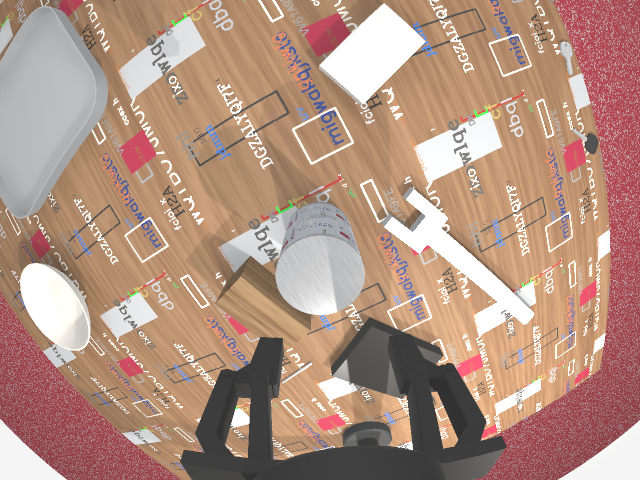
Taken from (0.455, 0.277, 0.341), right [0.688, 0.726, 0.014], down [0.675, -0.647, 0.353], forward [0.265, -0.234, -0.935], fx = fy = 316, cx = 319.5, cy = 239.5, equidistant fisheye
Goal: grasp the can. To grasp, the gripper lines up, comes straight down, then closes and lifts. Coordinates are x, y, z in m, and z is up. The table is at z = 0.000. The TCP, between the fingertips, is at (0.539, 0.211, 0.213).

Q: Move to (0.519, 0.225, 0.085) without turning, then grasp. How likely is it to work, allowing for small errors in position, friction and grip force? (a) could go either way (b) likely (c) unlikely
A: c
